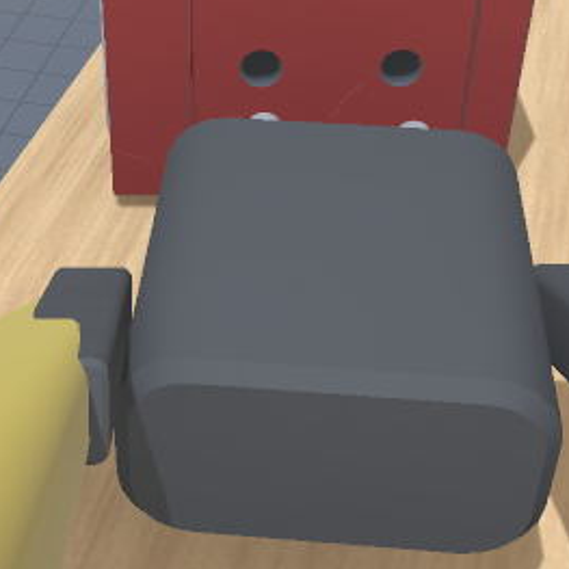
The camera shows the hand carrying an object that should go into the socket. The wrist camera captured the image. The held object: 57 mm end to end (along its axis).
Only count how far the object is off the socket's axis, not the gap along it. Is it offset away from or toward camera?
Away

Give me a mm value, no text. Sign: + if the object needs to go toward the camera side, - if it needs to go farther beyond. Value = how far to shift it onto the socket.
1

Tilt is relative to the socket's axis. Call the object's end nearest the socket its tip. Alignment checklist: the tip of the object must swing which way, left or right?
left

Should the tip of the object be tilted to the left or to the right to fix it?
The tip should be tilted to the left.

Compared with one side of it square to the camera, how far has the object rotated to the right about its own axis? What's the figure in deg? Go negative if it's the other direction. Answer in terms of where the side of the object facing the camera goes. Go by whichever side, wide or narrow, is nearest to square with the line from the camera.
3

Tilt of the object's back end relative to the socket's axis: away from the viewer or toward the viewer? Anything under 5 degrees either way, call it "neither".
neither

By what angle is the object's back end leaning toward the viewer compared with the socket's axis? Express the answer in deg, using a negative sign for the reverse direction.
2
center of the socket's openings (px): (331, 68)
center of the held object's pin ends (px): (338, 128)
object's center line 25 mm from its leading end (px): (335, 251)
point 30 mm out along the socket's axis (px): (354, 204)
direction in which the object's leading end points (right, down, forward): [0.10, -0.60, 0.80]
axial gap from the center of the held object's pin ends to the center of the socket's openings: 12 mm
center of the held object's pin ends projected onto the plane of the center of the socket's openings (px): (330, 77)
